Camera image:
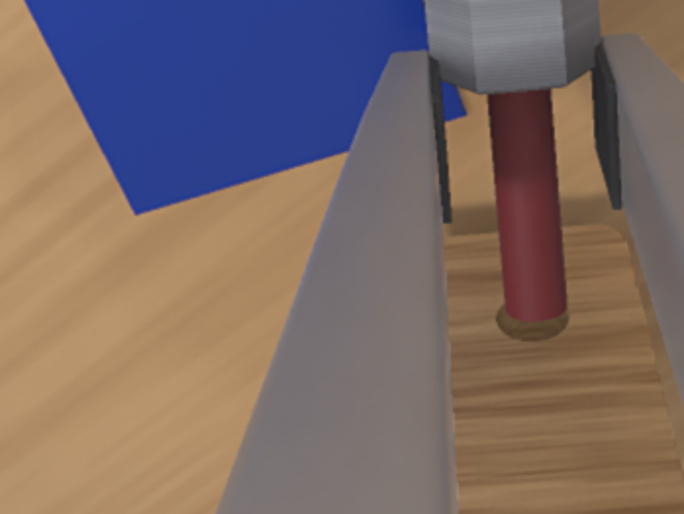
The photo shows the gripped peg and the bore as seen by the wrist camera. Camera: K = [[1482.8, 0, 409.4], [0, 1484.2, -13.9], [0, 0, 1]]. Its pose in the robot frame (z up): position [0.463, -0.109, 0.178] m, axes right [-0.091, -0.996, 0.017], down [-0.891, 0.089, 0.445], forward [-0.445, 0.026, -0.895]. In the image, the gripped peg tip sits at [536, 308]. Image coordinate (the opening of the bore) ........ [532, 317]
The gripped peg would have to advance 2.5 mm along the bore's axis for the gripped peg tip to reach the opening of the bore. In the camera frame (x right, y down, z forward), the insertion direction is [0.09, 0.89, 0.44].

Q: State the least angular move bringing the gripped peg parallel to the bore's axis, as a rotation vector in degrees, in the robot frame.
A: [0, -15, 0]
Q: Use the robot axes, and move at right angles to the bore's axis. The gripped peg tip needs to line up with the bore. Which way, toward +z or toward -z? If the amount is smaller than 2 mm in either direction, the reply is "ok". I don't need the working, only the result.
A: ok
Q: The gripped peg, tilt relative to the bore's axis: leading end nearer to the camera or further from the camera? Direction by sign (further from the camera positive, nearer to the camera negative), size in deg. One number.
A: -15
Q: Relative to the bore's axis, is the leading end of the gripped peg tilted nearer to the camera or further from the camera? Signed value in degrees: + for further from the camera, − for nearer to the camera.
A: -15
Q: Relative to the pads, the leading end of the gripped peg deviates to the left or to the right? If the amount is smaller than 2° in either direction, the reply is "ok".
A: ok
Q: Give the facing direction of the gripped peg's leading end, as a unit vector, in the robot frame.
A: [-0.97, 0.00, 0.26]
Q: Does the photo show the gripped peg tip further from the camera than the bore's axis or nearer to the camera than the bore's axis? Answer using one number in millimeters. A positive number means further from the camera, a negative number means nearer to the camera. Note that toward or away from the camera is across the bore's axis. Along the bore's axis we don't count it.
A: -1.2
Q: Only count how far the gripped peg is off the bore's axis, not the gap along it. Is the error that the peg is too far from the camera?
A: No
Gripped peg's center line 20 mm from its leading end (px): [524, 157]
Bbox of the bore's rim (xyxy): [496, 294, 569, 341]
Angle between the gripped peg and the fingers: 97°
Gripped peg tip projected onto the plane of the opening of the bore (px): [537, 323]
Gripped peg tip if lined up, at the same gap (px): [531, 302]
